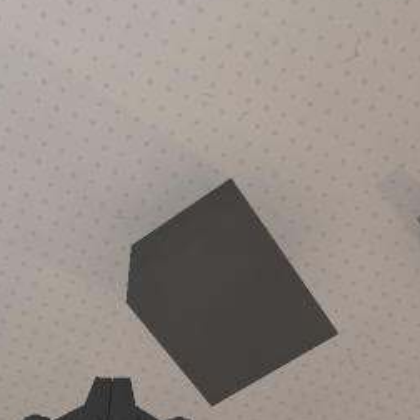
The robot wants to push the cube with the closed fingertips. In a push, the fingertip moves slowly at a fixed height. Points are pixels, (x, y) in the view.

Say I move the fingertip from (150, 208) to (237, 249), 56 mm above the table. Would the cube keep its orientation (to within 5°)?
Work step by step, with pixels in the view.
In the view, it goes mostly right.
The center of mass is at (222, 284). Projected to the push's height, it's at (230, 308).
The push's line passes above the center of mass.
Pushing right, above the center of mass, turns it clockwise.
Answer: No.
